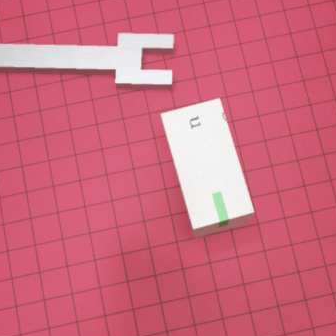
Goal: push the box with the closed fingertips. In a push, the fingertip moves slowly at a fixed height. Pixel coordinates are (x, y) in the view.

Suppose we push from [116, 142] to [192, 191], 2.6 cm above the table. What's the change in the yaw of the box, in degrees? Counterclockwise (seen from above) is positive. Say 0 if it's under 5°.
12
